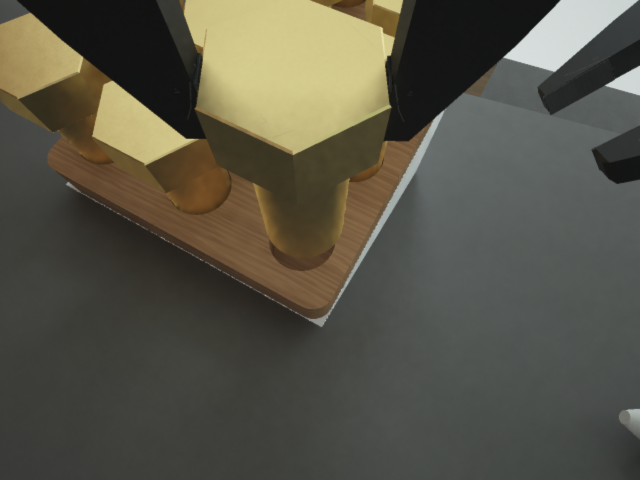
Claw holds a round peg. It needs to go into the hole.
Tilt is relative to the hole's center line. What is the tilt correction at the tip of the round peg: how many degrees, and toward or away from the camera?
2.8° away from the camera
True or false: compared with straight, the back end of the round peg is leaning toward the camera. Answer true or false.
false
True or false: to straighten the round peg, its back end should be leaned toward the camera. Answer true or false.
true
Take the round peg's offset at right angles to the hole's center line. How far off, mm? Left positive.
-1.8 mm
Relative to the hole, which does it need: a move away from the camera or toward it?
away
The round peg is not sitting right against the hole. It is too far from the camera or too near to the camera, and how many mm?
Too near to the camera, by 5.0 mm.
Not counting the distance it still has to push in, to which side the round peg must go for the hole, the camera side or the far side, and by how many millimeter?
To the far side, 5.0 mm.
